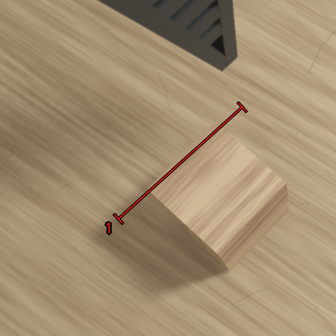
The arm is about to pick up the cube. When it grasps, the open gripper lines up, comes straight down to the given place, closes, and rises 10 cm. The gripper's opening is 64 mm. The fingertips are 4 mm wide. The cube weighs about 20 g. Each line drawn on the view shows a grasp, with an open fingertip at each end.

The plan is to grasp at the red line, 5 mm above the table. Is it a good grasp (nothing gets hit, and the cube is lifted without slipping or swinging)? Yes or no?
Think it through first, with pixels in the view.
Open fingertips: (118, 218) and (242, 107)
Way in: clear.
Between the pads: nothing. They close 7 mm to the side of it.
Answer: No
